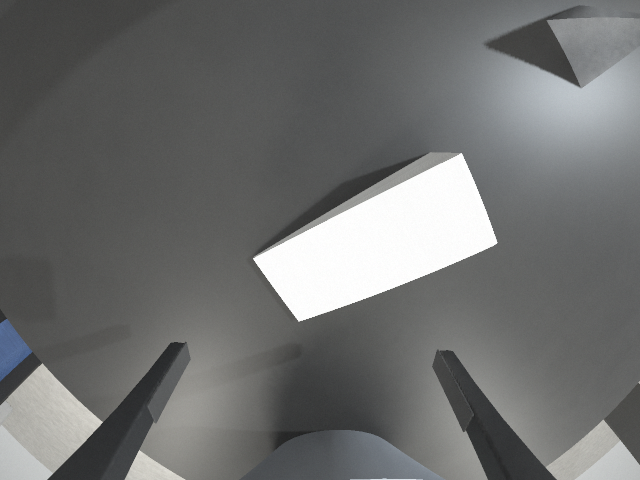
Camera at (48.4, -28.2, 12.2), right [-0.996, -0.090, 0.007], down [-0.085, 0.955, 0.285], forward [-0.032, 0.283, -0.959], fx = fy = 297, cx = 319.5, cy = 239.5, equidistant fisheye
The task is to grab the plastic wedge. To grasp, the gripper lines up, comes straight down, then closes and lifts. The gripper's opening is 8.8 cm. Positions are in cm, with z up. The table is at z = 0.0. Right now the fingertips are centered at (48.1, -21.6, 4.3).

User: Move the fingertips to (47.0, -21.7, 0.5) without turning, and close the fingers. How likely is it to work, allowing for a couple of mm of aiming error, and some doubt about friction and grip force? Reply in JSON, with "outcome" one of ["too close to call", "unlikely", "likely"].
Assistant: {"outcome": "unlikely"}
